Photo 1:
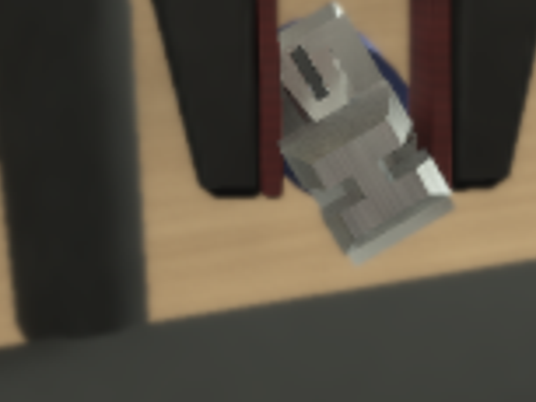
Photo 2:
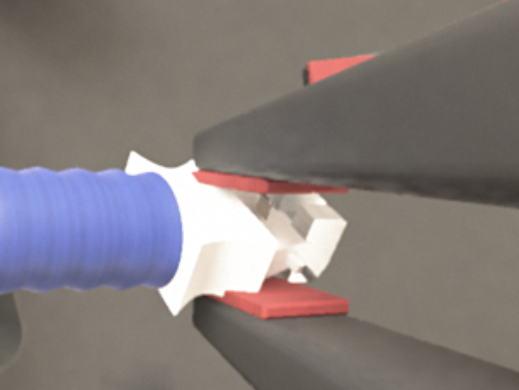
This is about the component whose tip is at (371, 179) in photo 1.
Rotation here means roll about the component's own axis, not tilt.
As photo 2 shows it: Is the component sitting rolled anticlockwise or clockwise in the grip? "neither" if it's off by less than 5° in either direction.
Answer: Clockwise
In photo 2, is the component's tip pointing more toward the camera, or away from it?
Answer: Away
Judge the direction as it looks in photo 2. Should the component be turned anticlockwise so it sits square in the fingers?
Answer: Yes
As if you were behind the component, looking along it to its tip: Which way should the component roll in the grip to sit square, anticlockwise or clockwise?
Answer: Anticlockwise
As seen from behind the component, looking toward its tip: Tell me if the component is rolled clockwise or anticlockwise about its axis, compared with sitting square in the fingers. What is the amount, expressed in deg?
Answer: Clockwise, 29°
